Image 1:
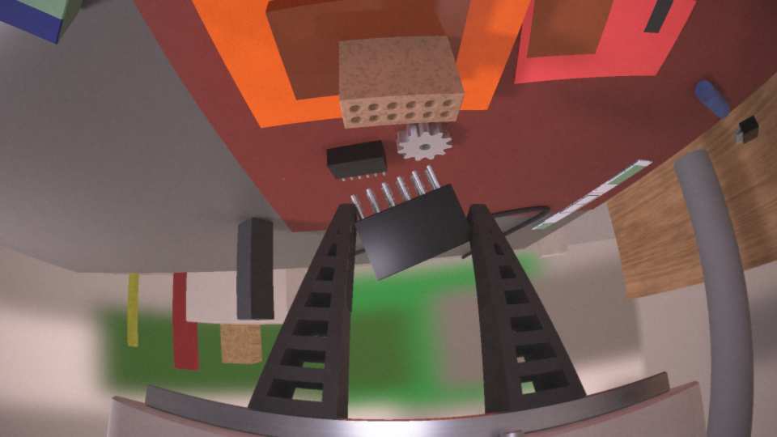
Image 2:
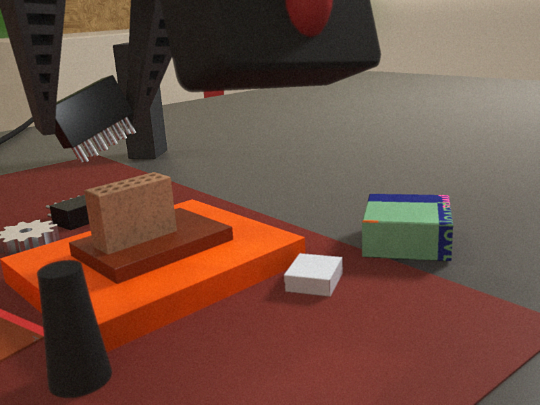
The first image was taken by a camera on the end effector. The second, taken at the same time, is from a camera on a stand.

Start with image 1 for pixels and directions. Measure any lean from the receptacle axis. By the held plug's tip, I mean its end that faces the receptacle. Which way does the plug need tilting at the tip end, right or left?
Right
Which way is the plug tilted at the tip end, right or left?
Left
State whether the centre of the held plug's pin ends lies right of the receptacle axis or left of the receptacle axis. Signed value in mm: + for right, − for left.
-5.7
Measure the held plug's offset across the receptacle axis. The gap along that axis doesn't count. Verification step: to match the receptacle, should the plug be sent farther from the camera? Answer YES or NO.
NO
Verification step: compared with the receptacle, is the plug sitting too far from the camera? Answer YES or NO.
YES
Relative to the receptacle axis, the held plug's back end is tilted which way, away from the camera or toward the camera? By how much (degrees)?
away, 12°
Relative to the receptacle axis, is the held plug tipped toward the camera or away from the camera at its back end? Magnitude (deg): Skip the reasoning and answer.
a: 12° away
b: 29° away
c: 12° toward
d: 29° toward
a
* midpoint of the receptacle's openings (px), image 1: (402, 111)
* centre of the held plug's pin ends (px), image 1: (391, 182)
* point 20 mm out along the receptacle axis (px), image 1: (411, 175)
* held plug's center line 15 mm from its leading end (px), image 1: (410, 225)
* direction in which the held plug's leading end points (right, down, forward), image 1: [-0.39, -0.91, 0.12]
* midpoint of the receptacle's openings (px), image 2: (128, 183)
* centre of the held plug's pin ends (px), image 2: (108, 147)
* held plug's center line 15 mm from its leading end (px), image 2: (91, 116)
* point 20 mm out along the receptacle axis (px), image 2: (121, 135)
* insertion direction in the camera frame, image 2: [0.06, 0.95, 0.32]
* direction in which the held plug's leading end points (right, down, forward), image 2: [0.40, 0.84, 0.36]
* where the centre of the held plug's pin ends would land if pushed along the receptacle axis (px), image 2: (112, 172)
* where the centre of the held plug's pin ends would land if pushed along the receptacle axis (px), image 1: (388, 150)
